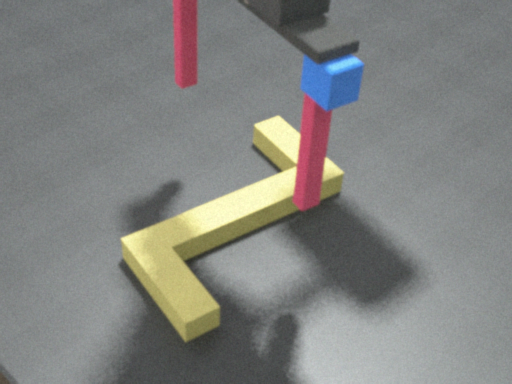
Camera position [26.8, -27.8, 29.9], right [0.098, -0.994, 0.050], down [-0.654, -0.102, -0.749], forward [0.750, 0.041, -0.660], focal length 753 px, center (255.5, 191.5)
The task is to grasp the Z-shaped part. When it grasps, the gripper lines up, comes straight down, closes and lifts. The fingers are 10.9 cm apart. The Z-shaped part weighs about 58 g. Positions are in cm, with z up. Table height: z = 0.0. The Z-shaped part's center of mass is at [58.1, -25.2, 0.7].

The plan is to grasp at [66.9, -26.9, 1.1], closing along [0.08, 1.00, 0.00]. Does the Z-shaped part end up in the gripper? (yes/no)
no
